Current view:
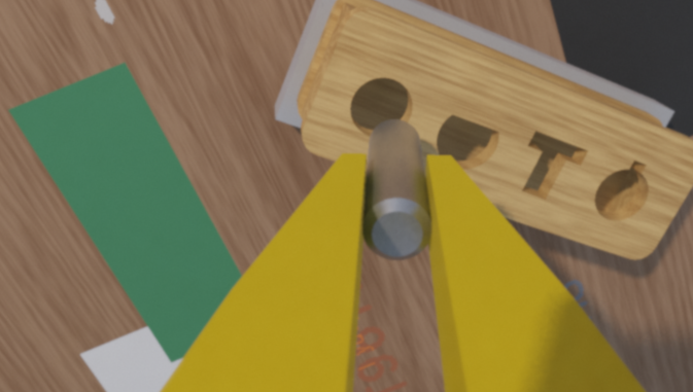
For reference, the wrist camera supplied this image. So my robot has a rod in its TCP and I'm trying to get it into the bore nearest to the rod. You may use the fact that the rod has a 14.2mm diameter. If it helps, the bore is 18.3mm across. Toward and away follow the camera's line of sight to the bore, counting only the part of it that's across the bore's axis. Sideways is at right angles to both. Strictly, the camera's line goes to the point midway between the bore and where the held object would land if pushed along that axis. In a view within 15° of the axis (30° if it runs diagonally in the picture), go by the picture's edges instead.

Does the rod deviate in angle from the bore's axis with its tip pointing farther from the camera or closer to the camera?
Farther
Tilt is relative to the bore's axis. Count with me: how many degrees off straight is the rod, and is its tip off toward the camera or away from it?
5.5 degrees, away from the camera.
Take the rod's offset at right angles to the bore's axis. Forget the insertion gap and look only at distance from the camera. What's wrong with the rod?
Too far from the camera.
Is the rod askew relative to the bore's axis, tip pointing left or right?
Right
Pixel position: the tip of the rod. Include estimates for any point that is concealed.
[394, 141]
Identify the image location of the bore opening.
[381, 108]
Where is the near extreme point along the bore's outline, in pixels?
[367, 81]
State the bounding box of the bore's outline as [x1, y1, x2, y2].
[350, 77, 412, 137]
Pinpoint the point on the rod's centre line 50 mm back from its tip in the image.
[396, 222]
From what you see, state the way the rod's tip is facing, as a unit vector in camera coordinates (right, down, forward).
[0.01, -0.35, 0.94]
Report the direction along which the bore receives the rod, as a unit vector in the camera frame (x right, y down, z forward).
[-0.16, -0.36, 0.92]
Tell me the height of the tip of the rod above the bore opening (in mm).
11.6 mm
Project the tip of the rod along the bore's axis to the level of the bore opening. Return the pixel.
[387, 127]
